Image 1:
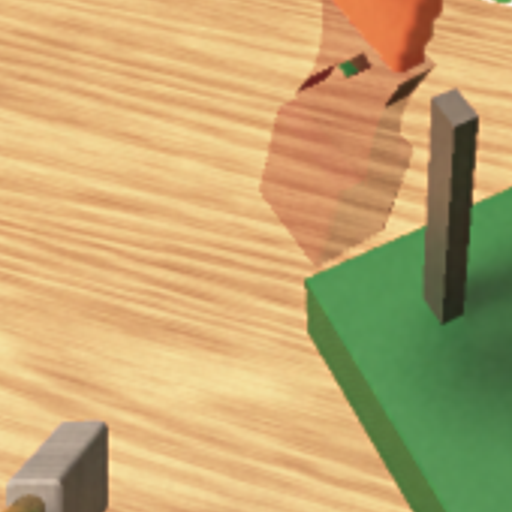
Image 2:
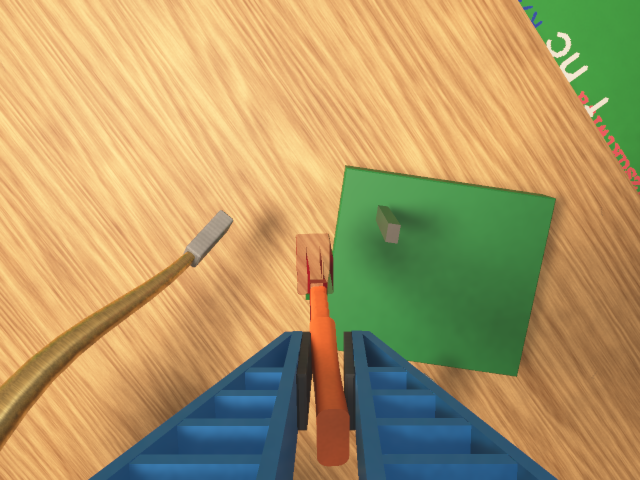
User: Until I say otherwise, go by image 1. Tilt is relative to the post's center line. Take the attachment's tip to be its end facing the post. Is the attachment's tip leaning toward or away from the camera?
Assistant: It's leaning away from the camera.
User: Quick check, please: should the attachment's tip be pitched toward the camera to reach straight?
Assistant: Yes
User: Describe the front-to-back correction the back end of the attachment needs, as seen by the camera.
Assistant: Leaning away from the camera
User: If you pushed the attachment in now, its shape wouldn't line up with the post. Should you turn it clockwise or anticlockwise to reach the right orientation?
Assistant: Turn it clockwise.
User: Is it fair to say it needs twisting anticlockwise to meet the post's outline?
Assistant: No
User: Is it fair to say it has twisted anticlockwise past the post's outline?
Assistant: Yes
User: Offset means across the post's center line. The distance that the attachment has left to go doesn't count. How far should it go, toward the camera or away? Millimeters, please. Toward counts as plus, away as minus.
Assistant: -19 mm
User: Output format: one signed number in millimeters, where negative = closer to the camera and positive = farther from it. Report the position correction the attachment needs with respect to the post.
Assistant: 19
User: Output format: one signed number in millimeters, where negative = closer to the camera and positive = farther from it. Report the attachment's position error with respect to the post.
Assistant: -19
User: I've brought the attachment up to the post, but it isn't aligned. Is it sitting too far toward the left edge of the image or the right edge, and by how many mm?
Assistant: The left edge, 16 mm
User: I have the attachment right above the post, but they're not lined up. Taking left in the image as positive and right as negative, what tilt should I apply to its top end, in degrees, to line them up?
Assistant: 11°
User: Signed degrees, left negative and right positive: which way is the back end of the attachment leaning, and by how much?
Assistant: +11°
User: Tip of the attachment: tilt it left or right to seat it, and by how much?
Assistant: Right by 11°
